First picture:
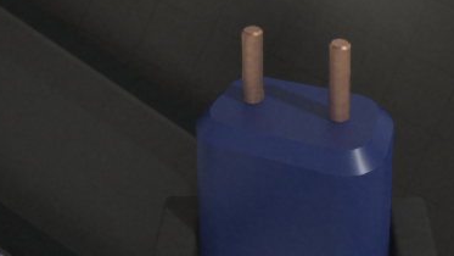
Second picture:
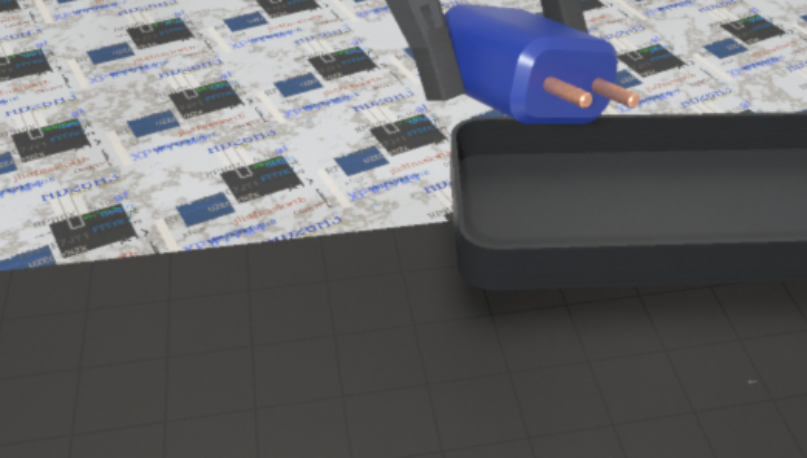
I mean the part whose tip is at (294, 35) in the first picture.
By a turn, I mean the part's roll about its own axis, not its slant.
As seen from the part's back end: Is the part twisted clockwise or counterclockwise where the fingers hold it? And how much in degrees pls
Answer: 19.7° counterclockwise
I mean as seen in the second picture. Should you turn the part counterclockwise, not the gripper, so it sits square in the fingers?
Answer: Yes
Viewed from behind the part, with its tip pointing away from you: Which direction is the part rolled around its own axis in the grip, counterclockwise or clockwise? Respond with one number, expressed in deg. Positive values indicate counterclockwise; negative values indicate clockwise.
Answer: 19.7
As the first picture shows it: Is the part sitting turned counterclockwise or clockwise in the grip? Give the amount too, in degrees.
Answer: 19.7° clockwise
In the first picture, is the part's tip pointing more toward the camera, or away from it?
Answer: Toward
